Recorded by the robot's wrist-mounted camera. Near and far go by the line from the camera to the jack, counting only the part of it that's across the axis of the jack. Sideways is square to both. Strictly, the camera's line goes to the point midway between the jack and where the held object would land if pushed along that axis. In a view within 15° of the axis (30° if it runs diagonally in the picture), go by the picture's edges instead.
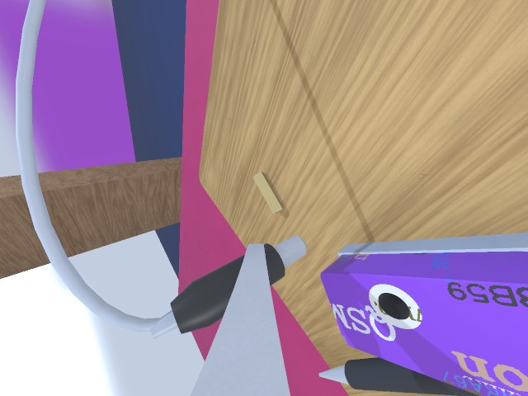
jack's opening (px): (393, 306)
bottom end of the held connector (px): (300, 244)
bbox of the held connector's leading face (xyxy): [295, 237, 306, 251]
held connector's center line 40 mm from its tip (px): (204, 301)
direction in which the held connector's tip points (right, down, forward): [0.81, -0.31, 0.50]
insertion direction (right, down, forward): [0.73, -0.25, 0.63]
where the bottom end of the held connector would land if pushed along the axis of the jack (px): (311, 237)
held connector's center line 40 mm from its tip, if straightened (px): (209, 302)
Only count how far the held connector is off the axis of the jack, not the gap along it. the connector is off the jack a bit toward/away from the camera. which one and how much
away, 4.5 mm
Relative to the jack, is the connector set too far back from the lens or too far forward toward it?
Too far back from the lens, 4.5 mm.
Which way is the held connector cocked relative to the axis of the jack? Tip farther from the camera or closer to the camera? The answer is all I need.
closer
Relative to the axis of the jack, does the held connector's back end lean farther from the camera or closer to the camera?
farther
